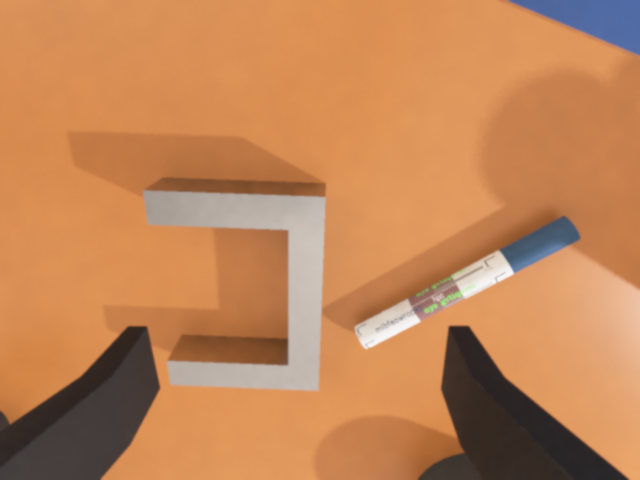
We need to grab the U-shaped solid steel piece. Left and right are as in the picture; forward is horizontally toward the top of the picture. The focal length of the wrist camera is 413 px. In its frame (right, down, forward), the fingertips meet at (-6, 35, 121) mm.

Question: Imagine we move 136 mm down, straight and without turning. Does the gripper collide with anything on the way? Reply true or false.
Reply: true

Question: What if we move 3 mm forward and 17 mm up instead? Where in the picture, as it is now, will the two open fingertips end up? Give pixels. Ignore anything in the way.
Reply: (124, 391) and (461, 393)
